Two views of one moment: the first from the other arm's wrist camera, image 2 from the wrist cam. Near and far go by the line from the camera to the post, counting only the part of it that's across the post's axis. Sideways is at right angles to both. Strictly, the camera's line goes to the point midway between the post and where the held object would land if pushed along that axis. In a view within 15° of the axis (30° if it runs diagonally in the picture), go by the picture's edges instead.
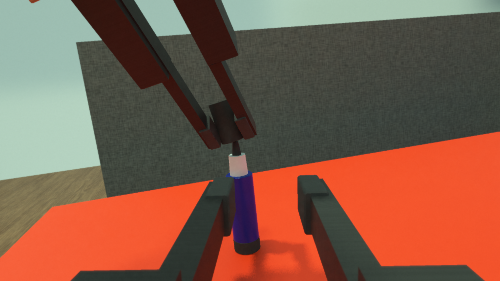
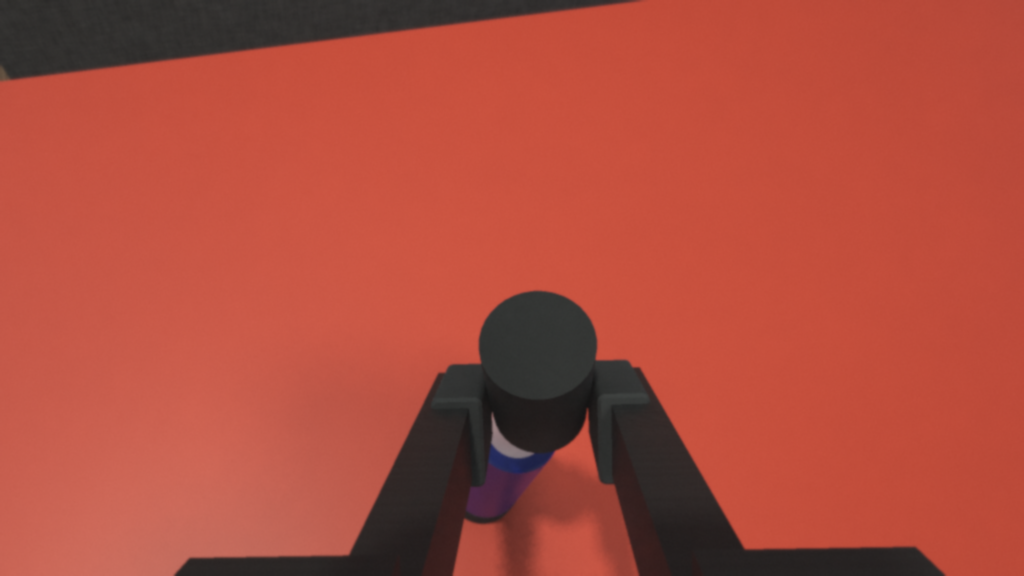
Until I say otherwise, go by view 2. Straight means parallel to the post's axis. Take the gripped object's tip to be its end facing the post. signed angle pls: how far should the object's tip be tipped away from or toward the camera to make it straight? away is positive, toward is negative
-6.6°

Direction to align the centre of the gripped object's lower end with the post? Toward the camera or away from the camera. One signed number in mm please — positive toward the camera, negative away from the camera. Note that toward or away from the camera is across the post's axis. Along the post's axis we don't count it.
-3.9

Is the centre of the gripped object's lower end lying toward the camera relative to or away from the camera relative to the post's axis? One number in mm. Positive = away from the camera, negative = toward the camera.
-3.9

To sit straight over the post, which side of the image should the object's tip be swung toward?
Left

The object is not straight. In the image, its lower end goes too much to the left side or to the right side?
right
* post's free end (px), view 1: (235, 141)
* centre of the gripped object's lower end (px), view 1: (233, 140)
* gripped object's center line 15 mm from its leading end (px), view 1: (226, 120)
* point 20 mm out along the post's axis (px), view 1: (232, 114)
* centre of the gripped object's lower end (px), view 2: (539, 406)
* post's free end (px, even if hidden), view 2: (538, 388)
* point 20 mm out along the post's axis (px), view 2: (562, 346)
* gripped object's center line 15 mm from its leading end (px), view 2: (538, 377)
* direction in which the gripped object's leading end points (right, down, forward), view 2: [0.05, 0.48, 0.88]
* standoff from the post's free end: 2.0 mm
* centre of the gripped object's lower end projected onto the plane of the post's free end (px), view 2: (537, 410)
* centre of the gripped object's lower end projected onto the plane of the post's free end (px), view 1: (233, 142)
